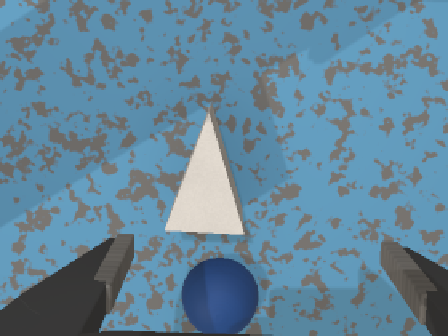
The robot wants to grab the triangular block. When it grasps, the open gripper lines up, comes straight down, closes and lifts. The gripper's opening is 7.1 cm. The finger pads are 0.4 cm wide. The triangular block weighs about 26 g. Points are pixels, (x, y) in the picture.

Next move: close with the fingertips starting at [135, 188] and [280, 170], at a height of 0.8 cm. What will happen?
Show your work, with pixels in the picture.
Way in: clear.
The fingers overlap it by 2.3 cm from their tips.
Width at the pads: 2.5 cm
Once gripped, the pads press on it about 20° from head-on.
Weight: about 26 g
Center of mass: [207, 181], 0.2 cm horizontally from the middle of where it's gripped
The pads can hold that.
Answer: It's held firmly, and lifts cleanly.
